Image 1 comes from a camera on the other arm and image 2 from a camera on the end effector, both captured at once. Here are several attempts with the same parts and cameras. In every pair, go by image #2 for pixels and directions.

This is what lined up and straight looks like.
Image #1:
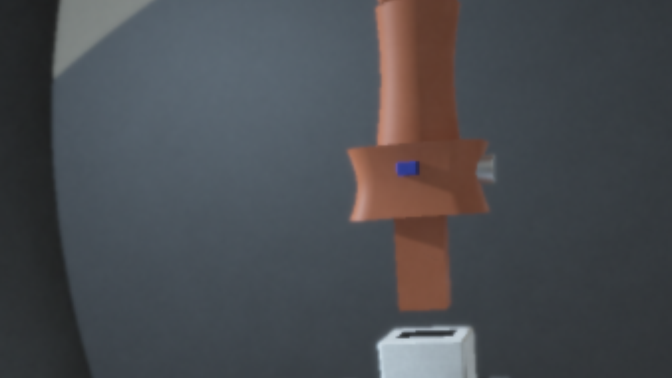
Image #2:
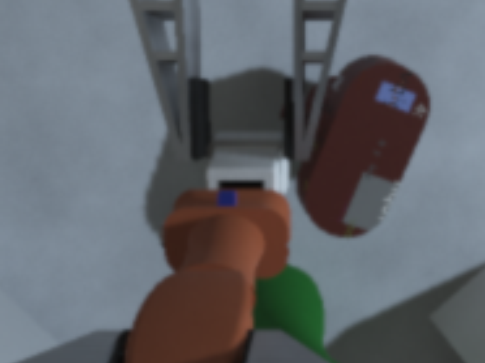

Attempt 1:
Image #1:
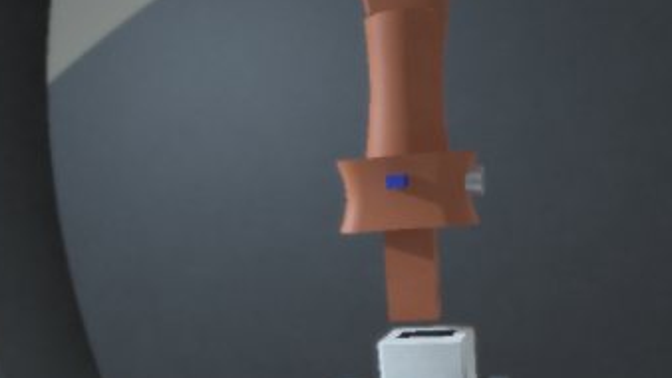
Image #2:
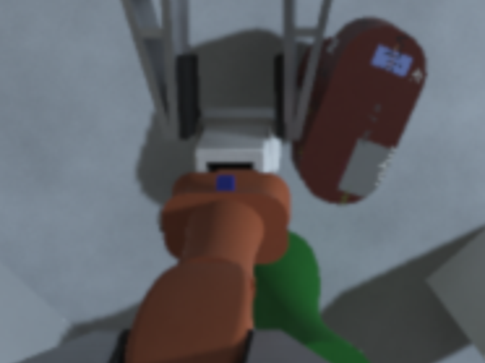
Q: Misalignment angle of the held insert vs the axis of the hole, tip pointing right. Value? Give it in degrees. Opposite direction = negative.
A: 0
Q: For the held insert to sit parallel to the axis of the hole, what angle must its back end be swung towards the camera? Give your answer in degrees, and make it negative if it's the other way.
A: 0
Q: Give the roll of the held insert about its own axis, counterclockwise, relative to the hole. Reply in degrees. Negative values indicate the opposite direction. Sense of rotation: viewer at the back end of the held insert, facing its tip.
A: 0
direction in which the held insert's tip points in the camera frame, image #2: [0.00, -0.47, 0.88]

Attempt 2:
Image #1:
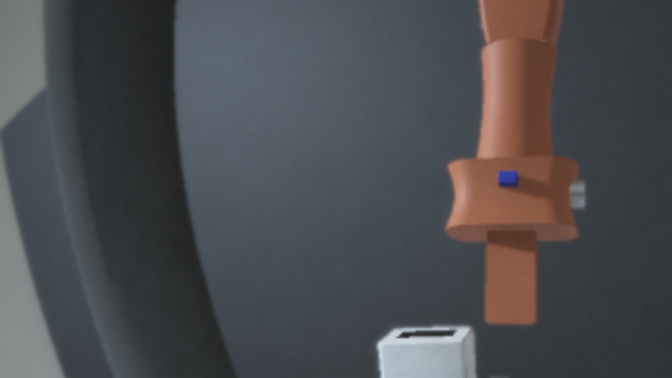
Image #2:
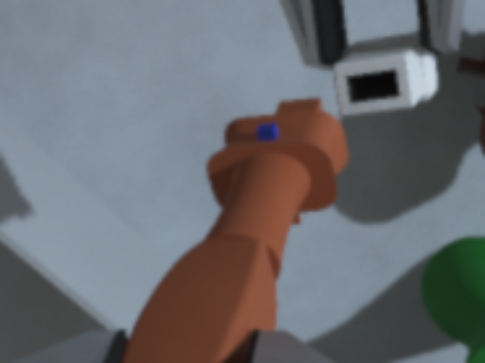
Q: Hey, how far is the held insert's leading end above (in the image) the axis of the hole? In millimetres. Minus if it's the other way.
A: -3.7
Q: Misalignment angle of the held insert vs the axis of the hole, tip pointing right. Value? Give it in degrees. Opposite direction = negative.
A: -2
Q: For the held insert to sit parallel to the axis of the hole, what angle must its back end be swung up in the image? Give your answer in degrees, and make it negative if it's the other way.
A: 17
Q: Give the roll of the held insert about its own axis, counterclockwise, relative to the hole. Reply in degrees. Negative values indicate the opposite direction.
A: -2
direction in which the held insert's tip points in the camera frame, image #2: [0.18, -0.64, 0.75]
